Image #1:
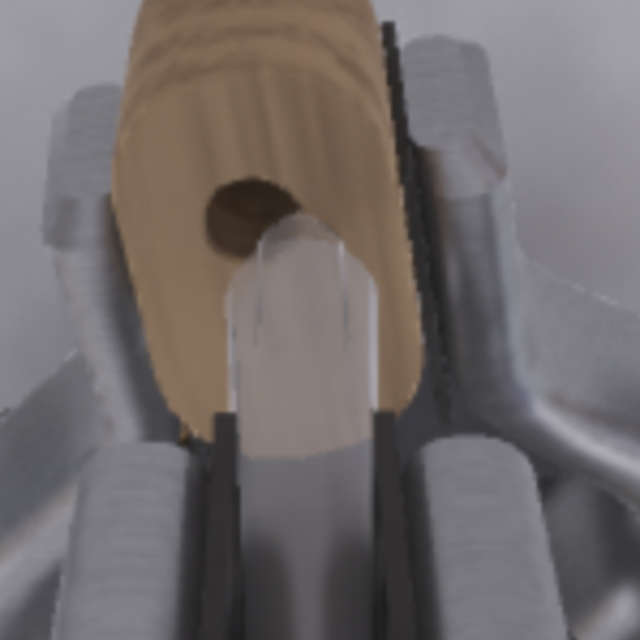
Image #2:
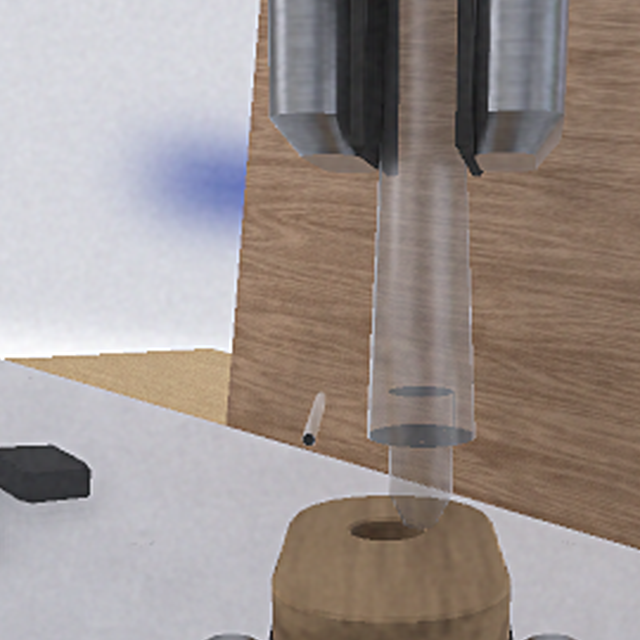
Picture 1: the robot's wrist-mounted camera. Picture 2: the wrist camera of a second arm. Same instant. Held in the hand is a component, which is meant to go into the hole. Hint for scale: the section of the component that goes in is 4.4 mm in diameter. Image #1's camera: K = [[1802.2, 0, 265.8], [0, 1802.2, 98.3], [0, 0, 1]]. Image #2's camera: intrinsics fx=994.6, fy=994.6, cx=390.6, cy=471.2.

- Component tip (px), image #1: [300, 230]
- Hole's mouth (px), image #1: [252, 222]
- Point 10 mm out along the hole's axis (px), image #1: [250, 338]
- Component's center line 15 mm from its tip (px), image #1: [303, 416]
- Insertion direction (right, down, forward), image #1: [0.01, -0.48, 0.88]
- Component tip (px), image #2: [420, 524]
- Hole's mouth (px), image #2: [386, 528]
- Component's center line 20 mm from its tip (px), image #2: [422, 227]
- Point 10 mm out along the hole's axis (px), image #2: [385, 387]
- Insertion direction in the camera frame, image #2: [0.00, 0.97, 0.25]
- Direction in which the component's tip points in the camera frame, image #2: [0.00, 0.97, 0.25]
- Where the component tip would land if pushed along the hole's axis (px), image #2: [420, 531]
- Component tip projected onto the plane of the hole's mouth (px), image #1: [300, 225]

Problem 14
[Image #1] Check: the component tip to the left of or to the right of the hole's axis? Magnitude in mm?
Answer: 2.4 mm right

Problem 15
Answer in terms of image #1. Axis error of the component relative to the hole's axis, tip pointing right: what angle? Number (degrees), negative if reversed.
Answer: 0
